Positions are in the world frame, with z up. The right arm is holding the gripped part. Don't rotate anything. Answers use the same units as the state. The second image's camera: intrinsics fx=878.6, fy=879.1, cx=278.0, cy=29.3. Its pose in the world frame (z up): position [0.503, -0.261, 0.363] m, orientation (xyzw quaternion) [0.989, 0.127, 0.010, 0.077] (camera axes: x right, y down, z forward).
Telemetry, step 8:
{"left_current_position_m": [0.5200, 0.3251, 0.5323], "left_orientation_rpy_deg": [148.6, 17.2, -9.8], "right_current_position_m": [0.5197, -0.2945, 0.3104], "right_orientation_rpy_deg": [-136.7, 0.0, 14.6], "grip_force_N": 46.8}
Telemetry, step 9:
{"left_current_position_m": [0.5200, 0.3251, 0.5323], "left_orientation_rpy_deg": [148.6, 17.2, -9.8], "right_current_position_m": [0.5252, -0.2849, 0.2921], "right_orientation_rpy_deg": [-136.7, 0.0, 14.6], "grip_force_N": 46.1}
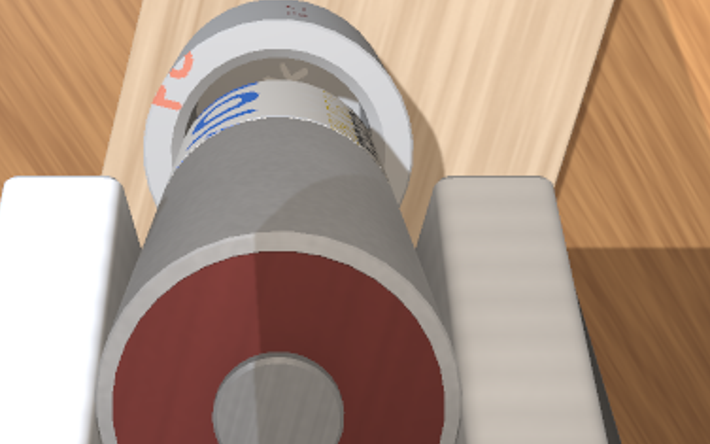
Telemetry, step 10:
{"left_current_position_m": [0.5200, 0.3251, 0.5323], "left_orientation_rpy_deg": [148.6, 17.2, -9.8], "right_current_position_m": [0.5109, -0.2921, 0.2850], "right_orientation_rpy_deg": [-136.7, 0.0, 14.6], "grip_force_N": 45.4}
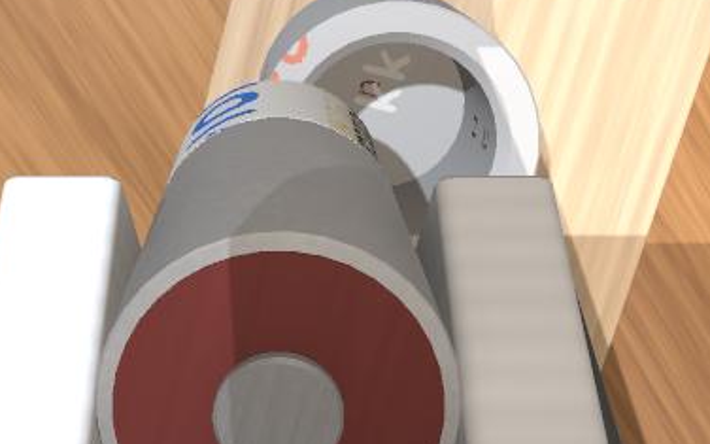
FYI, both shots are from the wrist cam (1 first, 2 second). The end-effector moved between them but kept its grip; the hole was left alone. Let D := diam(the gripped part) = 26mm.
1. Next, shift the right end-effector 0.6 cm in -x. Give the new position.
[0.5049, -0.2921, 0.2850]
